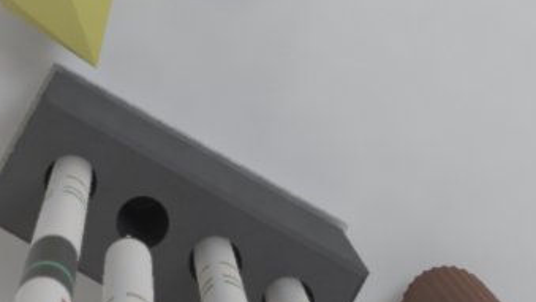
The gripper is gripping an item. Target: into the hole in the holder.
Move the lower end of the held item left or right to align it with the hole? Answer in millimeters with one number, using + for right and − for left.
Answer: 2.7

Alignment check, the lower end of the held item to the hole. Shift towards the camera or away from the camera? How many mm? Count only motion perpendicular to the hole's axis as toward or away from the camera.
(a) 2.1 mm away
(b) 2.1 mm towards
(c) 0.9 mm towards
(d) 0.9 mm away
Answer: a

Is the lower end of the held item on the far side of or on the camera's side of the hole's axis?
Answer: Camera's side

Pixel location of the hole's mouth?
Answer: [142, 222]

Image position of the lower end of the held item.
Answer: [128, 237]

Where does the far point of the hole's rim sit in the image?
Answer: [143, 249]

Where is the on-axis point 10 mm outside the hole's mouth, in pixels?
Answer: [143, 238]

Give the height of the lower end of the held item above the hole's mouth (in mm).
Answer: 16.8 mm

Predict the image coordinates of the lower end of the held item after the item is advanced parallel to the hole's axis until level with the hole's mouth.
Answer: [128, 211]

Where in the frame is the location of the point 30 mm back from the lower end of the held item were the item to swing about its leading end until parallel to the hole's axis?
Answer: [127, 298]
